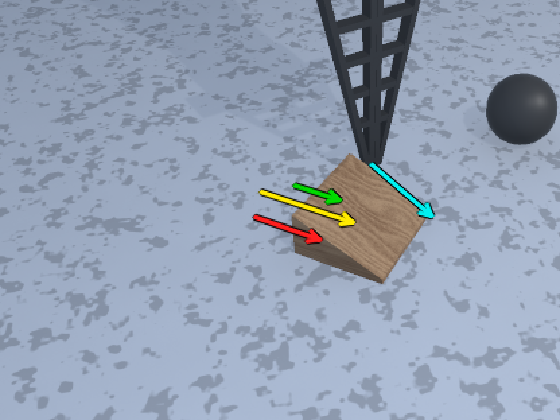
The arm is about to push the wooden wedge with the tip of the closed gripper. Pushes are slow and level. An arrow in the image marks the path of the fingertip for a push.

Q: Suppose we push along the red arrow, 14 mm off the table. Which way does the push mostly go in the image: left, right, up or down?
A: right

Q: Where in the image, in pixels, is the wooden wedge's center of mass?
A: (353, 216)

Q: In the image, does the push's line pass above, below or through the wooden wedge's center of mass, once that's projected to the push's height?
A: Below it

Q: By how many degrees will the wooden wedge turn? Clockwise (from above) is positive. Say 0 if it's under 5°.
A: -24
